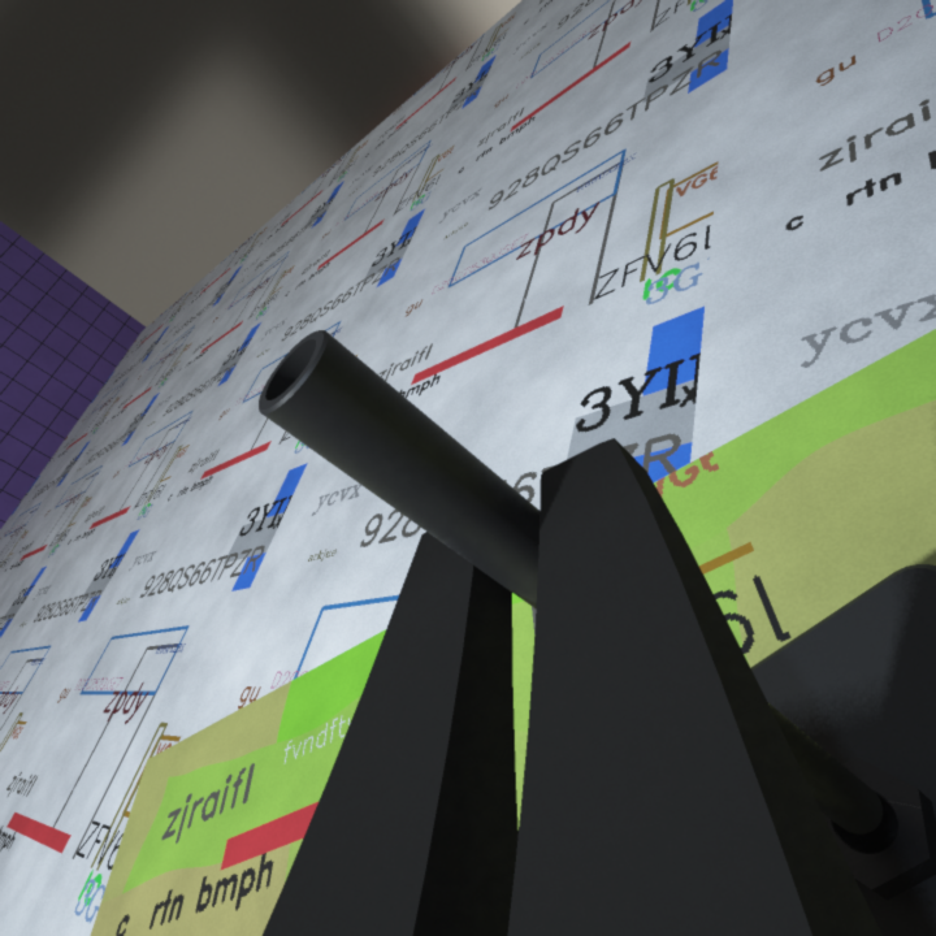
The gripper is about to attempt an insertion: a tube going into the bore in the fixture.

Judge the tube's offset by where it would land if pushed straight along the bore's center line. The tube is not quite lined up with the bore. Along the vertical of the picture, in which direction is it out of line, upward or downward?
Upward

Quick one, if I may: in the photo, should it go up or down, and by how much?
Down, 0.6 mm

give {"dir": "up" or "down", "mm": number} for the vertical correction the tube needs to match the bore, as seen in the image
{"dir": "down", "mm": 0.6}
